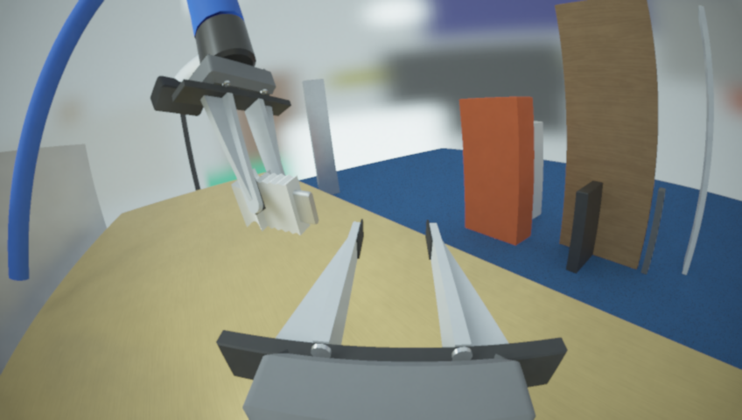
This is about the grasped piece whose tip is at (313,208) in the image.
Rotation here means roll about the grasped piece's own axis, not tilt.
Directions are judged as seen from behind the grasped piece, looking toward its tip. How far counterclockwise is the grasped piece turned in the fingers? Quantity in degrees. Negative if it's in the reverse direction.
-25

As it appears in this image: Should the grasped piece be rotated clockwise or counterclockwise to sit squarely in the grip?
clockwise

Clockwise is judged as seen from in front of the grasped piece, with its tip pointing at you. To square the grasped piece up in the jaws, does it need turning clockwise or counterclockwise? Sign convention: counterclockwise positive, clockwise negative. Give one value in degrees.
-25
